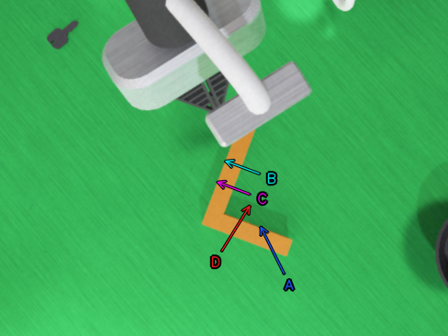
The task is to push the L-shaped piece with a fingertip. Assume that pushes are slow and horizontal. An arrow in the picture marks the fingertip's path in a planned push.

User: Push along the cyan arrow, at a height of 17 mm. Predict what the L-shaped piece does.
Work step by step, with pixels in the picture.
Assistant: The push goes from [259, 173] to [225, 161].
In the picture, it goes mostly left.
The center of mass is at [239, 192].
The push's line passes above the center of mass.
Pushing left, above the center of mass, turns it counterclockwise.
Answer: It slides, and turns counterclockwise by about 20° (seen from above).
